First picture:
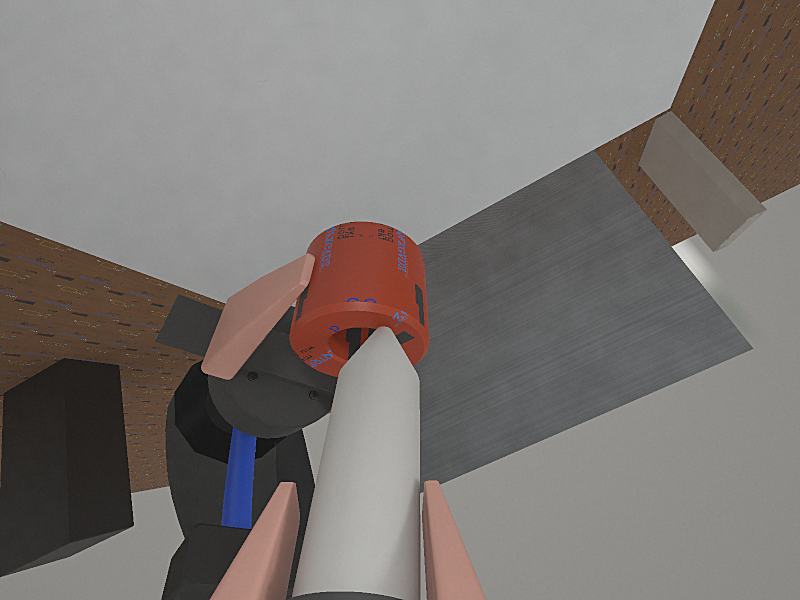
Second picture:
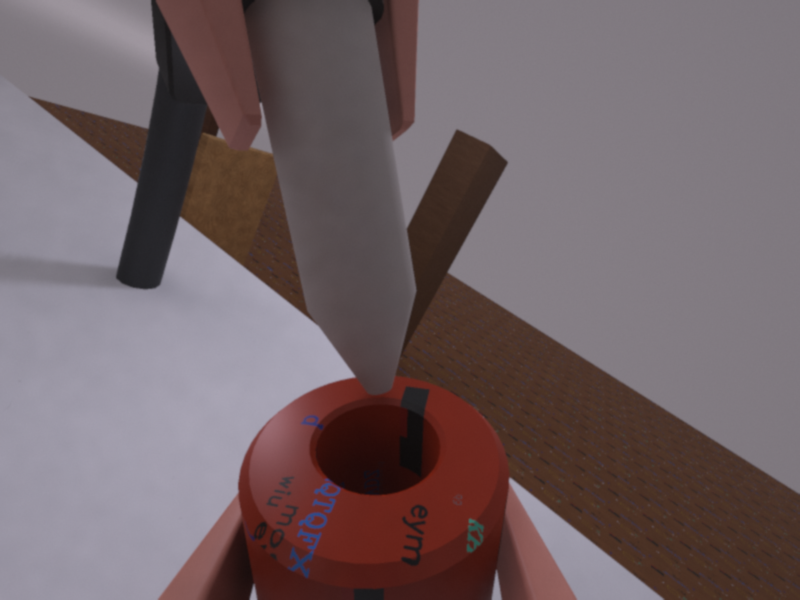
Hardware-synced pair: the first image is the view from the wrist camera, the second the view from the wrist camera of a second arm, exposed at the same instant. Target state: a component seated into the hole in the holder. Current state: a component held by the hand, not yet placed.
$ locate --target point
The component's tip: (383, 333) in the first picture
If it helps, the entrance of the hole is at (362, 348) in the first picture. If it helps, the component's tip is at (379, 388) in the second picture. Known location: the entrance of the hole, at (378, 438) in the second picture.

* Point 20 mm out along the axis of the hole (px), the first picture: (359, 397)
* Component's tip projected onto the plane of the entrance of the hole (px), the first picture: (383, 329)
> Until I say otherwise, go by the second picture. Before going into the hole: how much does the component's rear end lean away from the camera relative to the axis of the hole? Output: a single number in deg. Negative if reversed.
10
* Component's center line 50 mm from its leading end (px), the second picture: (339, 178)
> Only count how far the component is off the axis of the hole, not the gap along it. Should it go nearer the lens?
Yes
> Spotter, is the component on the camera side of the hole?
No
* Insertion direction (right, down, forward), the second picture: [-0.02, 0.93, 0.37]
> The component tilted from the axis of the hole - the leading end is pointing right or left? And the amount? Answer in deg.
Right, 10°
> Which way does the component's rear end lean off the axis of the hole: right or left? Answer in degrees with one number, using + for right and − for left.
-10
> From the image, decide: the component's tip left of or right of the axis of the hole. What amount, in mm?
Right, 0.2 mm
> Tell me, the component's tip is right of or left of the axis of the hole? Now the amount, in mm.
Right, 0.2 mm
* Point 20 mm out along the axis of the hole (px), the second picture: (378, 355)
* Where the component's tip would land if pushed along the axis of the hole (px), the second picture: (379, 394)
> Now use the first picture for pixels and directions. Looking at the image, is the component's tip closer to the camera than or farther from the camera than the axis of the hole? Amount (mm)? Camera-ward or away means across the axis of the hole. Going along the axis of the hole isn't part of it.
Closer, 13.3 mm
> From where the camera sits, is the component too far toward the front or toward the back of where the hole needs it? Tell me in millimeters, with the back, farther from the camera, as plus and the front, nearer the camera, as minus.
-13.3 mm
